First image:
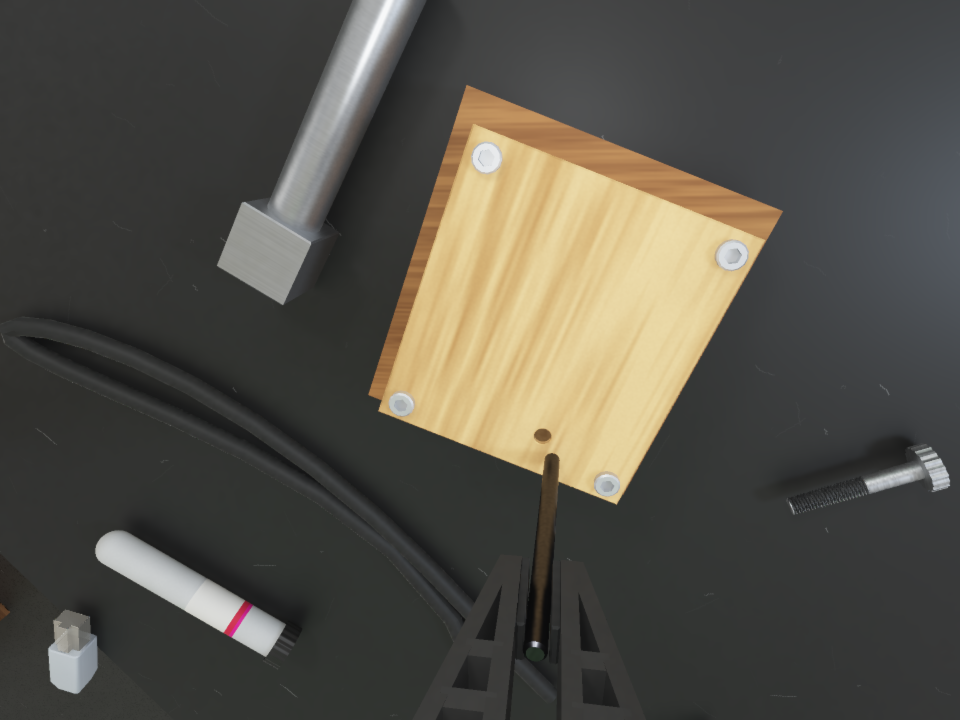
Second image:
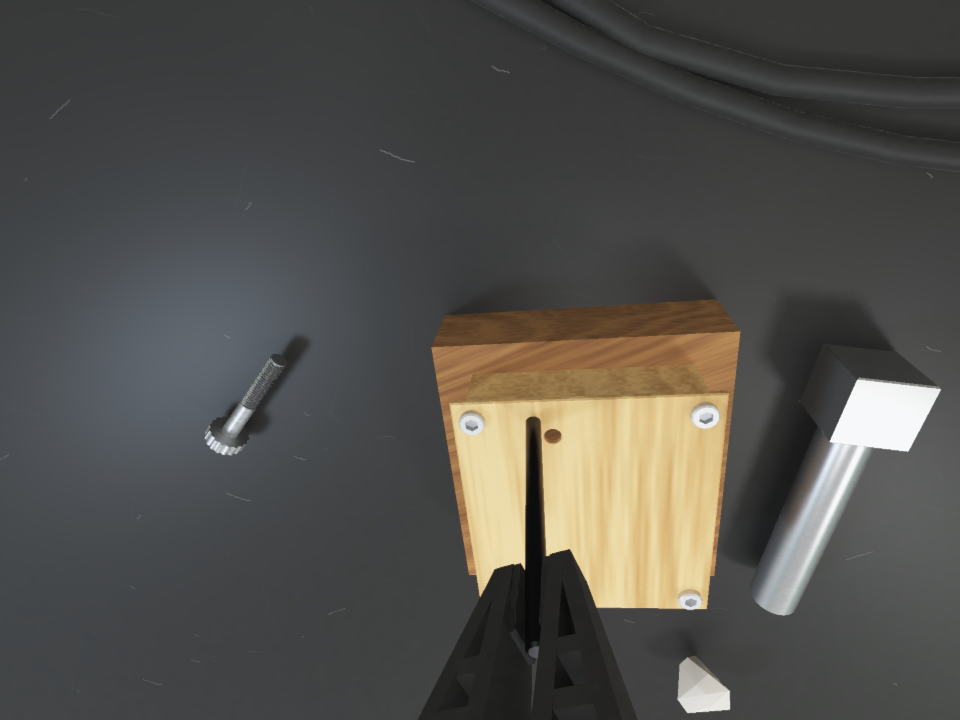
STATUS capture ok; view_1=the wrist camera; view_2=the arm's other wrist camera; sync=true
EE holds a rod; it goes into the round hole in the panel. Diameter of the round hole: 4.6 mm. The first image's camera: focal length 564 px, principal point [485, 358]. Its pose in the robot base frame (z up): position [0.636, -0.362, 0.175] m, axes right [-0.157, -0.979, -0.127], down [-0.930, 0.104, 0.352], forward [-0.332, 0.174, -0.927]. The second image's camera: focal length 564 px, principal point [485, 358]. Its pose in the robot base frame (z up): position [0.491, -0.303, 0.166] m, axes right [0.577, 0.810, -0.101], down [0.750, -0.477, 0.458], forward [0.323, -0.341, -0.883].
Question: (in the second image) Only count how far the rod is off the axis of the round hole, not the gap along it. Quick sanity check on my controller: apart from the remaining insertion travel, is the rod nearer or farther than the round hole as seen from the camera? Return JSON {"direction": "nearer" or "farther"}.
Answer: {"direction": "nearer"}

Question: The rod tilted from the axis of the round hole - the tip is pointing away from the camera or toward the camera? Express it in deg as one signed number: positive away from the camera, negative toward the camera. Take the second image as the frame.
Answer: -1.1
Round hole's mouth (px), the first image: [542, 436]
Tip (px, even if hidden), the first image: [552, 458]
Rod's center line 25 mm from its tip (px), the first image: [547, 513]
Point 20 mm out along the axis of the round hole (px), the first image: [539, 478]
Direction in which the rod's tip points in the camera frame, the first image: [0.15, -0.32, 0.93]
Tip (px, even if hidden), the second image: [533, 421]
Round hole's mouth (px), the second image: [552, 436]
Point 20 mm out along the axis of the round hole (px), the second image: [553, 486]
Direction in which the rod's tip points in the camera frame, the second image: [0.06, -0.48, 0.88]
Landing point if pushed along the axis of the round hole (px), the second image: [533, 421]
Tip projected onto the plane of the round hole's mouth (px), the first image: [552, 458]
